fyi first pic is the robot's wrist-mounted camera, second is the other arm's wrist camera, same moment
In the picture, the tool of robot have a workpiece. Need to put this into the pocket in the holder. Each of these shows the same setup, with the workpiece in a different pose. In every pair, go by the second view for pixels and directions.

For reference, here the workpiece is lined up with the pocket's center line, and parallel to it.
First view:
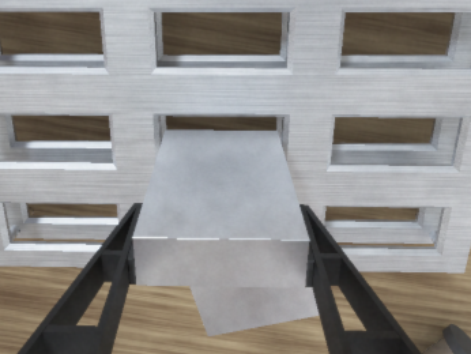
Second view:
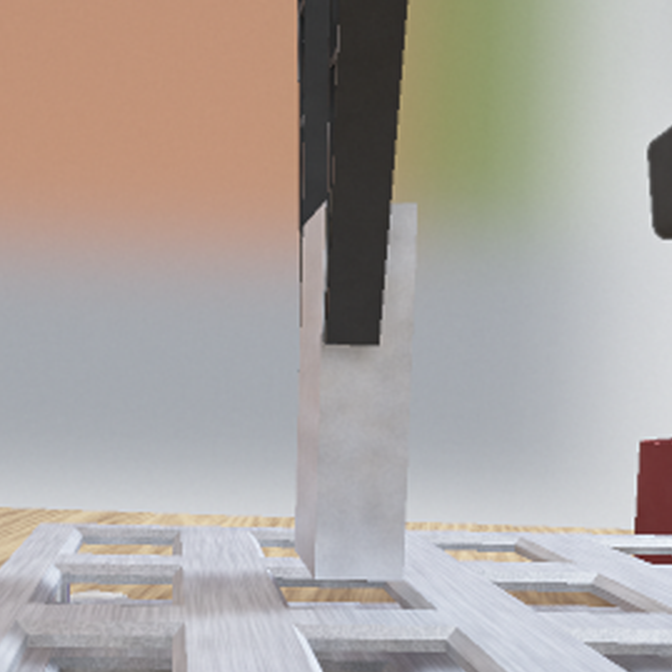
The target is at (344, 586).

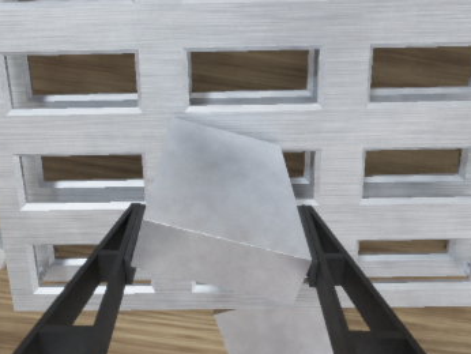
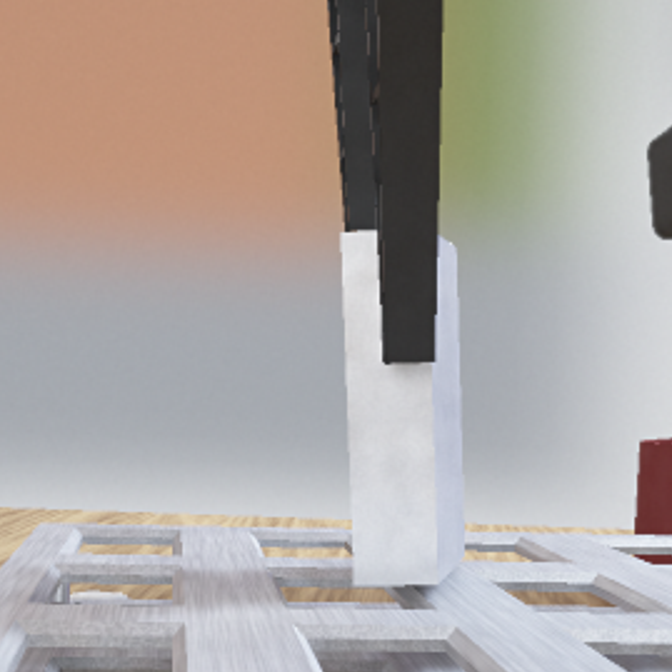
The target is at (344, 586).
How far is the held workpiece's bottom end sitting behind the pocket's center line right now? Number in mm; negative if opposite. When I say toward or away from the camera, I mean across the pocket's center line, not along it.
15.4
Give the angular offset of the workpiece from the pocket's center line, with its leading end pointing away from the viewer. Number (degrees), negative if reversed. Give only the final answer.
0
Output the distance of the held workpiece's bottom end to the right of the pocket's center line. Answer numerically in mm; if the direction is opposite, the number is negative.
13.3

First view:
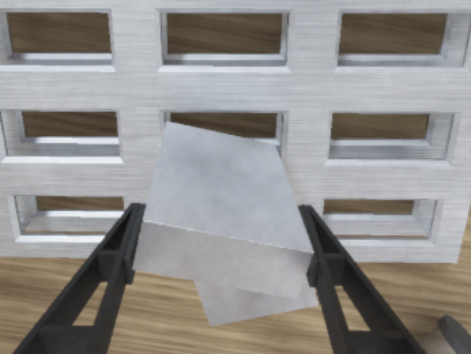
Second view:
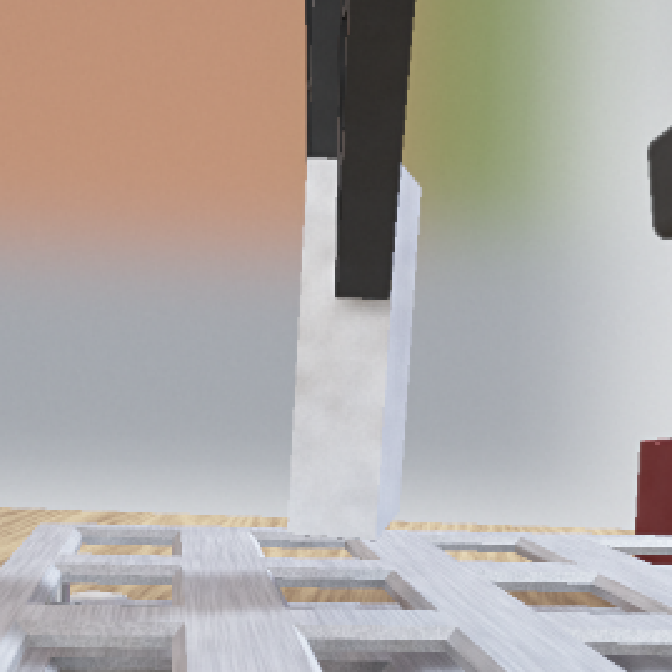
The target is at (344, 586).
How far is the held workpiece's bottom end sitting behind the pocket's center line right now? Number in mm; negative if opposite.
2.9
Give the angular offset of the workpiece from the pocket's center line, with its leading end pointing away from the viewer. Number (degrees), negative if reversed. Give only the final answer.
2
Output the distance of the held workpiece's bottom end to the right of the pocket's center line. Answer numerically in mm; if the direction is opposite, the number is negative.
0.2

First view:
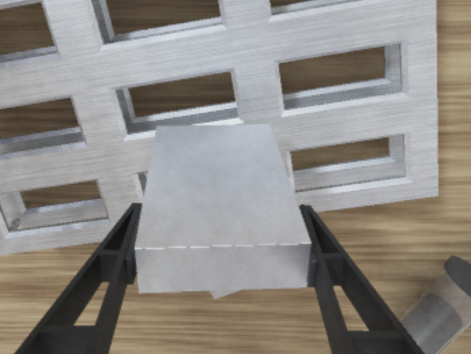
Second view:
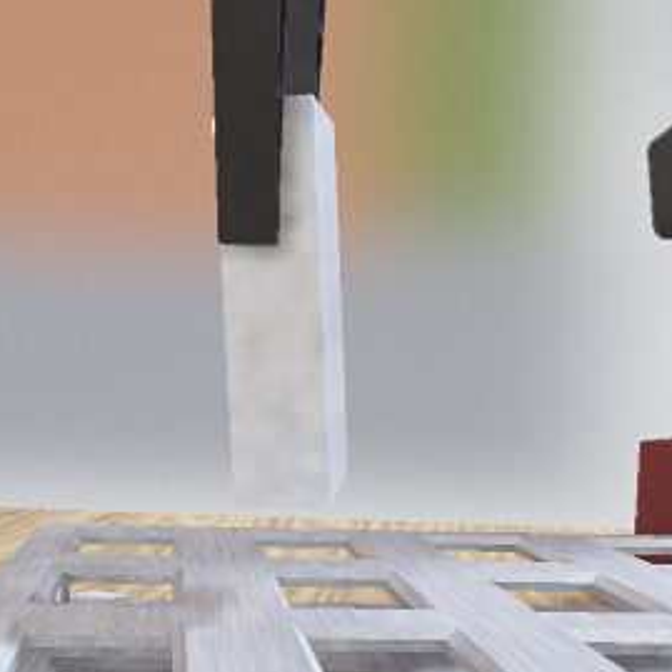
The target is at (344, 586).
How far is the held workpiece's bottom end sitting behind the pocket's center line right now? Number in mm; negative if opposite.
-16.0
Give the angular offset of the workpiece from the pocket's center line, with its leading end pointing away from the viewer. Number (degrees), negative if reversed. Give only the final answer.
3
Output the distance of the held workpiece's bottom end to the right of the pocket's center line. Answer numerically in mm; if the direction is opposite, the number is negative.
-9.3
